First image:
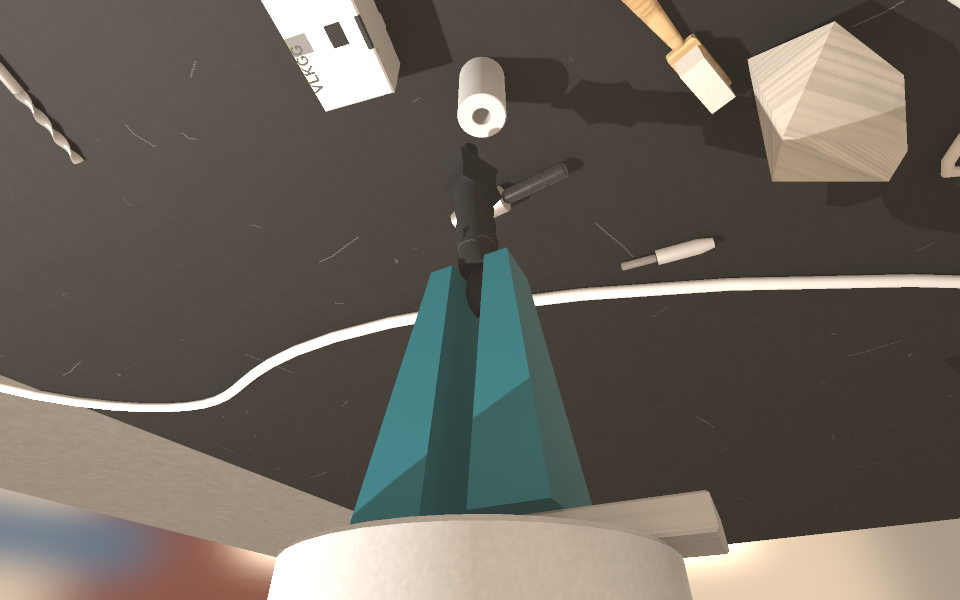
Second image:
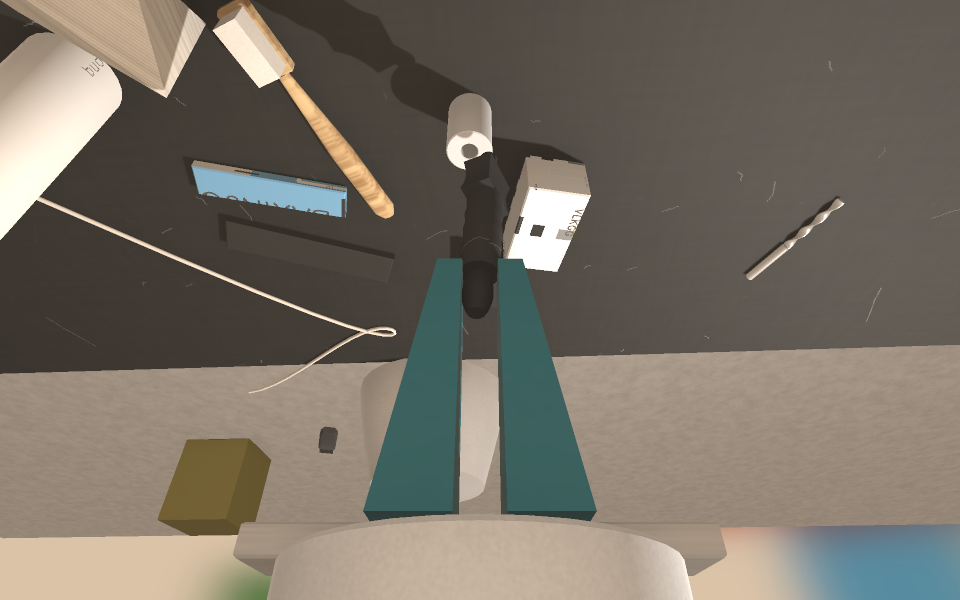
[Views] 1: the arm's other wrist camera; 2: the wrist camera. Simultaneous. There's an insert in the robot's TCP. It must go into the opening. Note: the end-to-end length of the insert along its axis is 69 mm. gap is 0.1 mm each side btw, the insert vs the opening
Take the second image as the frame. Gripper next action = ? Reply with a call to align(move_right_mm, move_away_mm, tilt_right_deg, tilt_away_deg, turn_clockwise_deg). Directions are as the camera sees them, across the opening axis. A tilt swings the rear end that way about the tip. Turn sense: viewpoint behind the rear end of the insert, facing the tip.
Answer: align(-6.9, 3.9, 3, 2, 0)
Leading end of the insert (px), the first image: (468, 150)
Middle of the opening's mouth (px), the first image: (481, 117)
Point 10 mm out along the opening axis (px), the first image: (482, 134)
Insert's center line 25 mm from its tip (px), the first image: (473, 199)
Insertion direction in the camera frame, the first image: [0.00, -0.79, 0.62]
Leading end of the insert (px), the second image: (488, 158)
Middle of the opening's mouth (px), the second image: (469, 151)
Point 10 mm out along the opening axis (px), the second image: (468, 168)
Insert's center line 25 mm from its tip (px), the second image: (484, 204)
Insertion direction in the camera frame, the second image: [0.00, -0.79, 0.62]
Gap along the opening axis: 9.5 mm
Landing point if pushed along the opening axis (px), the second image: (488, 142)
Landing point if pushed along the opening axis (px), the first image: (469, 133)
